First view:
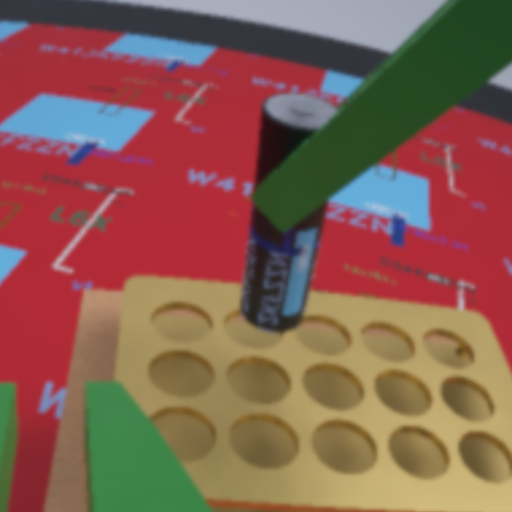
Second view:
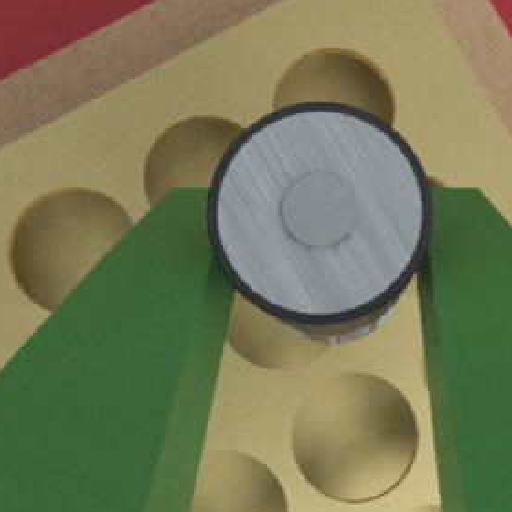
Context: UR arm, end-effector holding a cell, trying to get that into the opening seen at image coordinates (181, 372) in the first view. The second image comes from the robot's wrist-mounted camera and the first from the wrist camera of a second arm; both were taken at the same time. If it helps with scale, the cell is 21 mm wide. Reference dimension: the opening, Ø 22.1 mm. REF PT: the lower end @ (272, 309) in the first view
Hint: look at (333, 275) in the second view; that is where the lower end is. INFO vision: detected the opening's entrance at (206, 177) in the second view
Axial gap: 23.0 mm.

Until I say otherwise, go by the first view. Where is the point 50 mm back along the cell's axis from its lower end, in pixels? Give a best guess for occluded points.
(294, 175)
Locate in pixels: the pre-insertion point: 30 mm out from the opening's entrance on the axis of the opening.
(191, 301)
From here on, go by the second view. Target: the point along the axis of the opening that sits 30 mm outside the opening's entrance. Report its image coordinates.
(200, 144)
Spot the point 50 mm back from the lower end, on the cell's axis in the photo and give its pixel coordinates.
(325, 237)
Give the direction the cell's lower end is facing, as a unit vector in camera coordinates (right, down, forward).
[0.00, 0.15, 0.99]
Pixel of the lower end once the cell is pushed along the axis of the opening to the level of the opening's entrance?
(323, 285)
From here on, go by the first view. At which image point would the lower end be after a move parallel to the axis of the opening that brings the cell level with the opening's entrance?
(259, 362)
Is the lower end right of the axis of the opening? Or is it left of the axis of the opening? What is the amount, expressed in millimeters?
Right, 24.9 mm
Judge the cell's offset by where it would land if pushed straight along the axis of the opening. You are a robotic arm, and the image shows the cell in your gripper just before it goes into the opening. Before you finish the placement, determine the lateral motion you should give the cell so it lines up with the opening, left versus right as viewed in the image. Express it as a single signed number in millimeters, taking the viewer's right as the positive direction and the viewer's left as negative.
-24.9 mm
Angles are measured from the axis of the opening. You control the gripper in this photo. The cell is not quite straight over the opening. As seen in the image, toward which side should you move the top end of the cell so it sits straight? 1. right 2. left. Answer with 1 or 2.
1
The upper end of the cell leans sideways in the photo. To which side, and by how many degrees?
Left, 2.5°
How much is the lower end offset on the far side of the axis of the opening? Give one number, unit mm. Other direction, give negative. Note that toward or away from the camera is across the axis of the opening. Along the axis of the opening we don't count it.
12.6
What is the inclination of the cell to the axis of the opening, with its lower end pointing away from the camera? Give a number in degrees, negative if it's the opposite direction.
5.2
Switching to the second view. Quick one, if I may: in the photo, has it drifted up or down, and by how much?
Down, 18.9 mm
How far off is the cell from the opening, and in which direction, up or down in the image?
18.9 mm down
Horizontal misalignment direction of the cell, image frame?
right
